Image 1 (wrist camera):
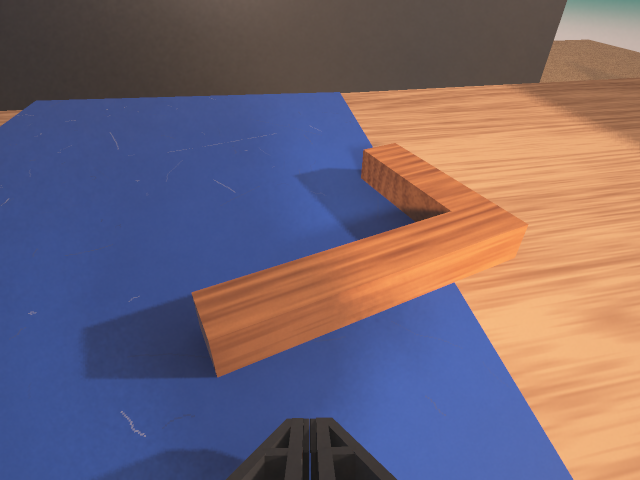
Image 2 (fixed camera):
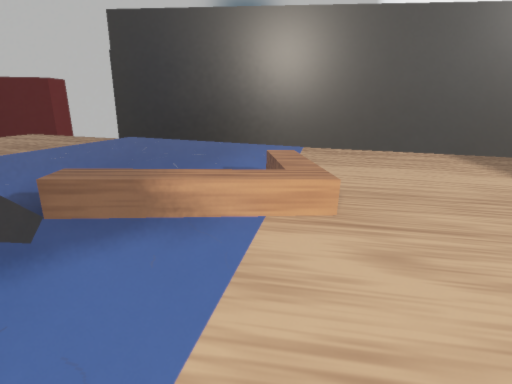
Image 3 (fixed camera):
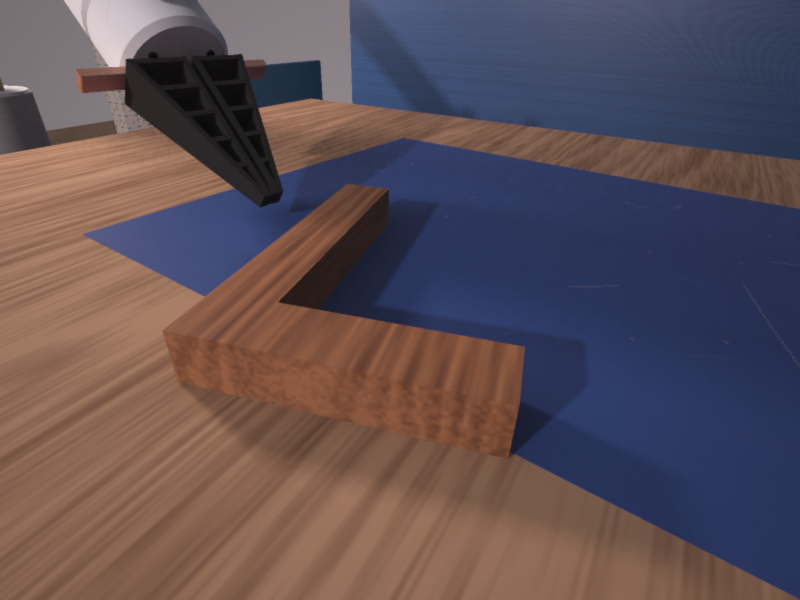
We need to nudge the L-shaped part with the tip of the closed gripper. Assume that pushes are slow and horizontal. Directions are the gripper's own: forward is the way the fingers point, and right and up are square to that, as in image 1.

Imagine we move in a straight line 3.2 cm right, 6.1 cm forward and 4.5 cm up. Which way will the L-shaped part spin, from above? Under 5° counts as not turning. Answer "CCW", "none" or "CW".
CW

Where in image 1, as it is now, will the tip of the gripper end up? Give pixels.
(381, 261)
